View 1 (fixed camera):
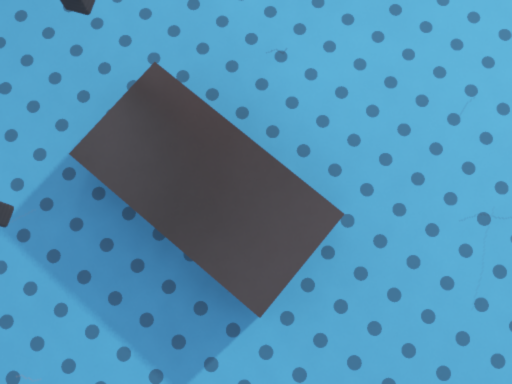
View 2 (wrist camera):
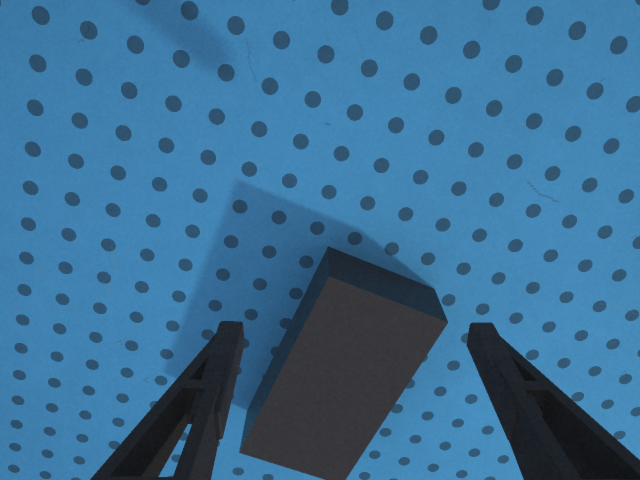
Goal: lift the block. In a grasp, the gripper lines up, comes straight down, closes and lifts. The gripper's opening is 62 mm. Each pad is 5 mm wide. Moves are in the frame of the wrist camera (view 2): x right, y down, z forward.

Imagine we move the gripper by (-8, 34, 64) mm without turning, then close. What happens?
It's held firmly, and lifts cleanly.
